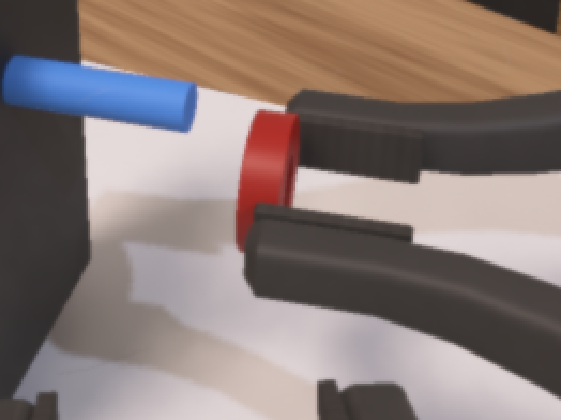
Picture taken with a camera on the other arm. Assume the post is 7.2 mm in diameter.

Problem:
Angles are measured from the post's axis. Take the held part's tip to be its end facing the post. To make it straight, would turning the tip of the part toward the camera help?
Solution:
No
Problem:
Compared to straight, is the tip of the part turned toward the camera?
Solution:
Yes
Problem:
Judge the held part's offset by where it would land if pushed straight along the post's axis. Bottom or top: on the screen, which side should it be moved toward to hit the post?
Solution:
top
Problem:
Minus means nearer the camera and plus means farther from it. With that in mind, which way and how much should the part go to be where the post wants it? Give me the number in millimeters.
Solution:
-10.3 mm
